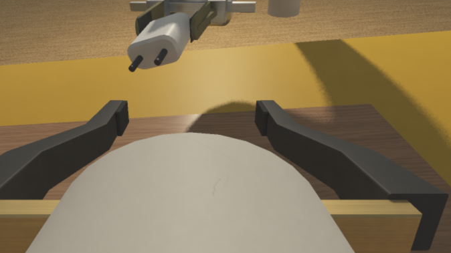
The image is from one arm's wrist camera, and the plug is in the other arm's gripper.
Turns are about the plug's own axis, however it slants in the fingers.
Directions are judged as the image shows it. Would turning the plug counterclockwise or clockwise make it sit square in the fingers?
Clockwise
